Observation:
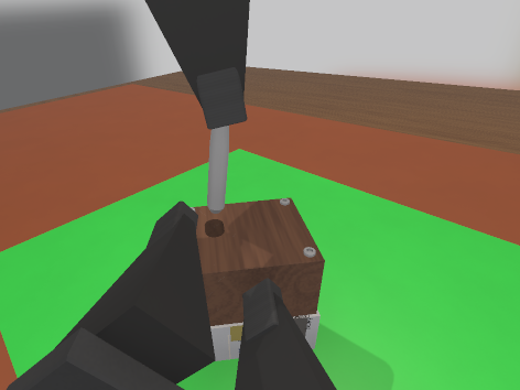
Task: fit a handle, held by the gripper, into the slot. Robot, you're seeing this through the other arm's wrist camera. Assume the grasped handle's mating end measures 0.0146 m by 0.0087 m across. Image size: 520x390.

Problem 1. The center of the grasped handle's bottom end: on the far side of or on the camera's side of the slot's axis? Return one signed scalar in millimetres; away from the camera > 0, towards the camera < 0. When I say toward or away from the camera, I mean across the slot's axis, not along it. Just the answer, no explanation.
1.4

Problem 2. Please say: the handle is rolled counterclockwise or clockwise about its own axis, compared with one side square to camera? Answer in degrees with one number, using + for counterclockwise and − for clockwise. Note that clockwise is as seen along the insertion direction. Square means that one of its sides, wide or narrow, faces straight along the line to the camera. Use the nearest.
5

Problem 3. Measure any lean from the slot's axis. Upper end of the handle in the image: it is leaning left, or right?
right

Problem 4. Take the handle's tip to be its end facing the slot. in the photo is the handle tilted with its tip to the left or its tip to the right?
left

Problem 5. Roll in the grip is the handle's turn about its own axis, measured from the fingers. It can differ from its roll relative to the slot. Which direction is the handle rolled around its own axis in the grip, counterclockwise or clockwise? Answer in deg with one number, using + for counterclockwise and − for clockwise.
0

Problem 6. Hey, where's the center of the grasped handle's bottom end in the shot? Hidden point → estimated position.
(215, 208)

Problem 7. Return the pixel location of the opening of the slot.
(214, 227)

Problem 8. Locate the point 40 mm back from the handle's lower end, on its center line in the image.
(219, 135)

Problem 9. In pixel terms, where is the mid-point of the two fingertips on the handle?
(224, 111)

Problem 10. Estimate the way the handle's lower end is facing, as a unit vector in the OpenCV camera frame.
[-0.07, 0.84, 0.53]

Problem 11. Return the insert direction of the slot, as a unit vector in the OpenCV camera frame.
[0.05, 0.85, 0.53]

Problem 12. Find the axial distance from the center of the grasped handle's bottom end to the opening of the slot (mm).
11.2 mm

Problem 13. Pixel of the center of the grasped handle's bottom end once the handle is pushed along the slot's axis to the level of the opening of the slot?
(216, 226)

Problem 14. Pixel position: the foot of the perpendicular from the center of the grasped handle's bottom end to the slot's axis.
(212, 210)

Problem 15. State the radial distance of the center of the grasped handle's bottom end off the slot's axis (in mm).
2.0 mm

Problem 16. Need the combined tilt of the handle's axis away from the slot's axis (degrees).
7°
